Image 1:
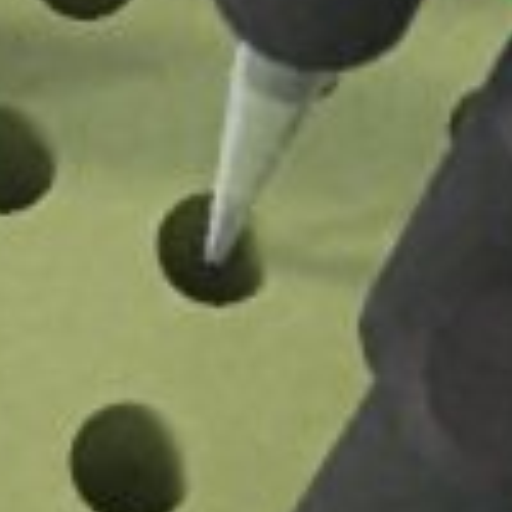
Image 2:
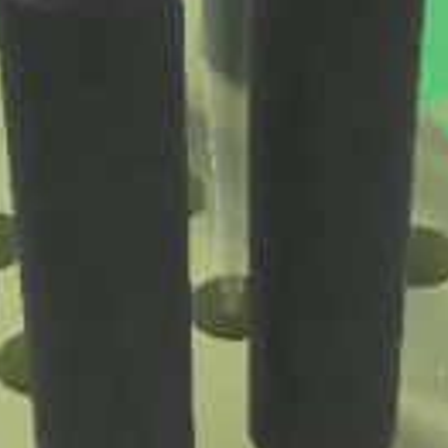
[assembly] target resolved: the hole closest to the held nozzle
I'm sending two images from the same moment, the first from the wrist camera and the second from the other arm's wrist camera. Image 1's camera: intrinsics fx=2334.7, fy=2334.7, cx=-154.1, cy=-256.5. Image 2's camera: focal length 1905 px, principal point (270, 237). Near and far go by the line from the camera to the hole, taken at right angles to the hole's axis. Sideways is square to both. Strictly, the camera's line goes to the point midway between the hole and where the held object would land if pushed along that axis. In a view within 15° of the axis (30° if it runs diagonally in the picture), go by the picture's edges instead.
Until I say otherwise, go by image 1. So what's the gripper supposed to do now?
It's lined up and straight, so push it straight in.
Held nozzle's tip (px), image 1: (215, 254)
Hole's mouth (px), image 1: (214, 248)
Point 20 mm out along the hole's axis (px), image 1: (254, 128)
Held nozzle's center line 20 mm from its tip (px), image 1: (257, 135)
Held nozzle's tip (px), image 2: (232, 308)
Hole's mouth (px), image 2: (236, 306)
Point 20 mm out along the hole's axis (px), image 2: (235, 61)
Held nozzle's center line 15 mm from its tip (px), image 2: (231, 129)
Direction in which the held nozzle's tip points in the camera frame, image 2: [-0.01, 0.78, 0.63]
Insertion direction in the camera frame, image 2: [-0.01, 0.78, 0.62]
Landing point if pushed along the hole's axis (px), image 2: (232, 309)
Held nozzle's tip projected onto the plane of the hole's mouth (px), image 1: (215, 255)
